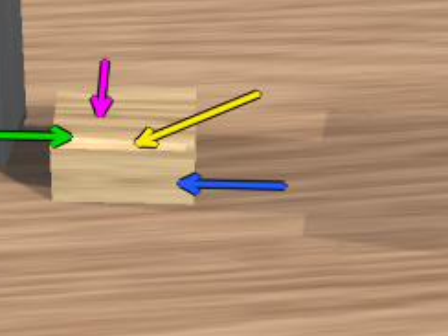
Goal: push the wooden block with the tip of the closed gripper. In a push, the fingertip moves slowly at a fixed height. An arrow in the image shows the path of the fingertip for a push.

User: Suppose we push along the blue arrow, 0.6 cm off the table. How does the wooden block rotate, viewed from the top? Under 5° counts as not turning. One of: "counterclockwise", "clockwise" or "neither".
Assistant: clockwise

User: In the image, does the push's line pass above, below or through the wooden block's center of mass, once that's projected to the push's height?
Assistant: Below it
